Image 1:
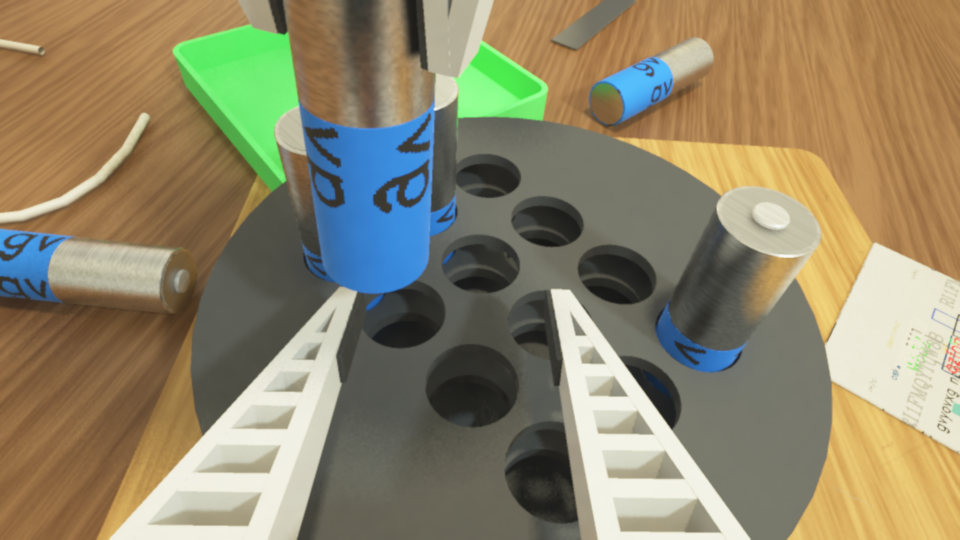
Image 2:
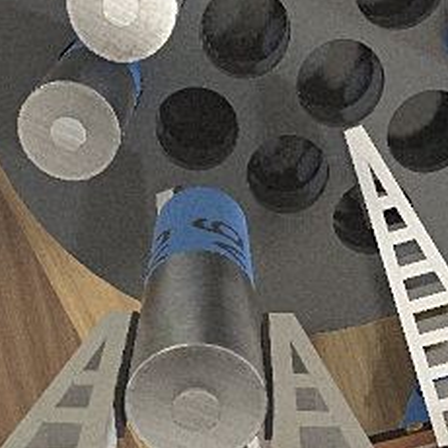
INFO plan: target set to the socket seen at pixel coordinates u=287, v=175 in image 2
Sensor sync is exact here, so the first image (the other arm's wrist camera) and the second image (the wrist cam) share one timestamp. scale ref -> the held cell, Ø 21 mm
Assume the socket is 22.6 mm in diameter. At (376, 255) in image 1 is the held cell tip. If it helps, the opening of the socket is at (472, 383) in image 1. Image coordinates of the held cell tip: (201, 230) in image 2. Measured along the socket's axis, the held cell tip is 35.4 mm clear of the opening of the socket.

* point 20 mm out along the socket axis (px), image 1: (476, 336)
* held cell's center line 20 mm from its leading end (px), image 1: (371, 174)
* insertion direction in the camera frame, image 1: [-0.06, 0.66, 0.75]
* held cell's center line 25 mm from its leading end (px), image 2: (199, 276)
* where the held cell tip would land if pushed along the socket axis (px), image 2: (204, 175)
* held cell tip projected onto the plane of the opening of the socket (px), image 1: (387, 351)
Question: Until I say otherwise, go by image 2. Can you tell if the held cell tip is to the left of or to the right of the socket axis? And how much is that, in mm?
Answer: 22.4 mm left
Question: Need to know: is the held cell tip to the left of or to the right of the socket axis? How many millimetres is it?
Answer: 22.4 mm left
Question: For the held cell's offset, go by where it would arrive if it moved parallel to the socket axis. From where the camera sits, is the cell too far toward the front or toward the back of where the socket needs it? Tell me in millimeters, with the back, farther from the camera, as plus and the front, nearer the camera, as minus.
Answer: -1.8 mm
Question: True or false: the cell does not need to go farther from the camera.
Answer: False
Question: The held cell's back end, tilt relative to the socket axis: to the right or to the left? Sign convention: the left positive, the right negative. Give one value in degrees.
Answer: -1.3
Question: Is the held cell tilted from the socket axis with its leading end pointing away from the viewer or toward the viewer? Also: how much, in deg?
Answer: 3.2° away
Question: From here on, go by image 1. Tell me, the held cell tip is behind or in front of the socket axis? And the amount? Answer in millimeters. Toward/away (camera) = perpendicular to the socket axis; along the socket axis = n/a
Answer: 9.7 mm behind
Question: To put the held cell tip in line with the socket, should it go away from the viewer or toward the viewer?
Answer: toward
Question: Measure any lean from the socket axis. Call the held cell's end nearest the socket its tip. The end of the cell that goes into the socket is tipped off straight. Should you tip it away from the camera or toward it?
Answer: away
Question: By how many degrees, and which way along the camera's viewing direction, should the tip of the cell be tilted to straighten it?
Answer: 2.6° away from the camera
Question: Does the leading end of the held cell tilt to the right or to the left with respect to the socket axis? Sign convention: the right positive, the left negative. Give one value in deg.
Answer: -2.4
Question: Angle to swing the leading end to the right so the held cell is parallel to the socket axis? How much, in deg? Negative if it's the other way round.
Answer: 2.4
